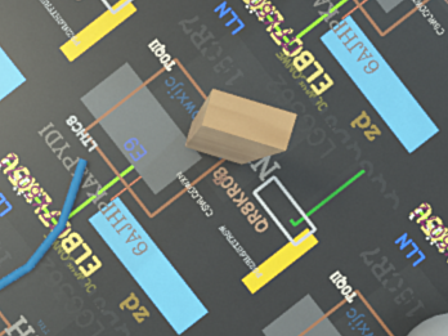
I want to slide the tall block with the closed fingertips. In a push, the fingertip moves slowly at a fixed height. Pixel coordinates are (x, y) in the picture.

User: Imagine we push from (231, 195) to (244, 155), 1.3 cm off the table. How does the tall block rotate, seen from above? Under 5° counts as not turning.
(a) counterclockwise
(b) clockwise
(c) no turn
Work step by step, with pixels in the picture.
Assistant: In the picture, it goes mostly up.
The center of mass is at (230, 133). Projected to the push's height, it's at (219, 141).
The push's line passes right of the center of mass.
Pushing up, right of the center of mass, turns it counterclockwise.
Answer: a
